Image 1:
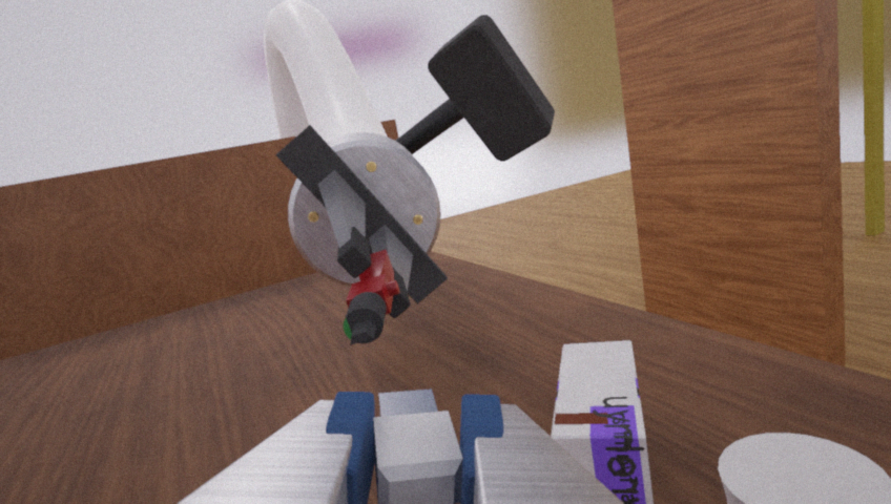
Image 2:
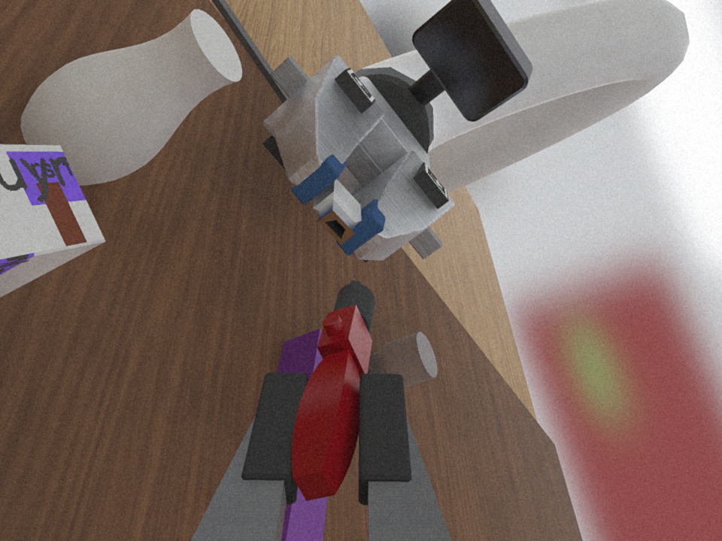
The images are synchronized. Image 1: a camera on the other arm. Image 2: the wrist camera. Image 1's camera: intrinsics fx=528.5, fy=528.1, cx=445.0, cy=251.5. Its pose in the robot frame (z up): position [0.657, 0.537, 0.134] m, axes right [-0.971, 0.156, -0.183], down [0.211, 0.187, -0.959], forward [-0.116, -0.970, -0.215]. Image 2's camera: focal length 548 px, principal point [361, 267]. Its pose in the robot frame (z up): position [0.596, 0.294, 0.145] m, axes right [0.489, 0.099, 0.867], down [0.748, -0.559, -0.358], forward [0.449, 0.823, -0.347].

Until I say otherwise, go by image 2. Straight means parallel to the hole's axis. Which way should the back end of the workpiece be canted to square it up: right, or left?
It should be canted right.
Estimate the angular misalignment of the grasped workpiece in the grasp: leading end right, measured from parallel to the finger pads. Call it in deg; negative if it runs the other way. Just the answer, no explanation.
6
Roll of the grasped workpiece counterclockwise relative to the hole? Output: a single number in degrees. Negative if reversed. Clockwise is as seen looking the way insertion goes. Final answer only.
-18
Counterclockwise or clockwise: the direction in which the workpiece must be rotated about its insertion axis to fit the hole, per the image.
counterclockwise
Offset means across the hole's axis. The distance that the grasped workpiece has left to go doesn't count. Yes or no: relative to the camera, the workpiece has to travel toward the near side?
Yes
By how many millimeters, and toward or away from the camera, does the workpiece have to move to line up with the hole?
5.1 mm toward the camera.
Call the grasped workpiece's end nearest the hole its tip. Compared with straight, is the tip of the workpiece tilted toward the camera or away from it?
The tip is tilted 4° away from the camera.
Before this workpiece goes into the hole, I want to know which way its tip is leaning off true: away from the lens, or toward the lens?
Away from the lens
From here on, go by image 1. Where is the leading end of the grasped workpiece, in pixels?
[360, 337]
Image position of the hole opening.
[405, 404]
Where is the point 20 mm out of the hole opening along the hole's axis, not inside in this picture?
[396, 354]
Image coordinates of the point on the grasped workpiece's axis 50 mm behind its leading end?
[376, 273]
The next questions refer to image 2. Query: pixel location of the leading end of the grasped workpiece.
[358, 287]
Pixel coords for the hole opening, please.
[336, 227]
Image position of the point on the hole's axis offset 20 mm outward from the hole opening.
[335, 259]
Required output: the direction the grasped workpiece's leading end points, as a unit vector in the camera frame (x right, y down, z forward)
[0.10, -0.44, 0.89]
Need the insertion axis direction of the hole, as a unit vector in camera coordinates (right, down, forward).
[-0.02, -0.51, 0.86]
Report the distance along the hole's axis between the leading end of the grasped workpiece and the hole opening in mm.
26.5 mm
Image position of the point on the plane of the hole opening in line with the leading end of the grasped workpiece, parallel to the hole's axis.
[357, 242]
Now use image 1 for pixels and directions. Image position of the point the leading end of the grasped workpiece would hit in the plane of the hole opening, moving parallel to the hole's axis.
[364, 401]
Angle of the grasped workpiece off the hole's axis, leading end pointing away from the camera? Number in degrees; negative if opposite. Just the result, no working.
-3
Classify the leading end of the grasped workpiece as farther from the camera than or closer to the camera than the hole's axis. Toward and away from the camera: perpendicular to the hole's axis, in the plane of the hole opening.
Closer
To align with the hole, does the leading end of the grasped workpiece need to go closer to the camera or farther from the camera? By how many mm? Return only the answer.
Farther, 2.3 mm
